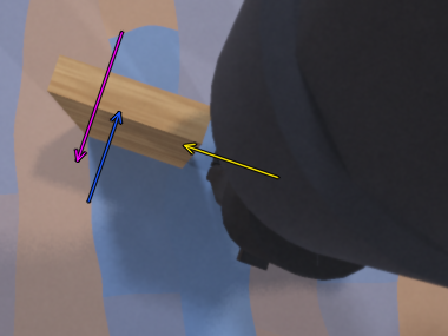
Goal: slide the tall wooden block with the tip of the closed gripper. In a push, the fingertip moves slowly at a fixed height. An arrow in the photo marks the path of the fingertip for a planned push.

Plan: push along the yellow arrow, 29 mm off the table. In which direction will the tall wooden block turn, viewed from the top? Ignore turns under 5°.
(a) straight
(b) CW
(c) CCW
a
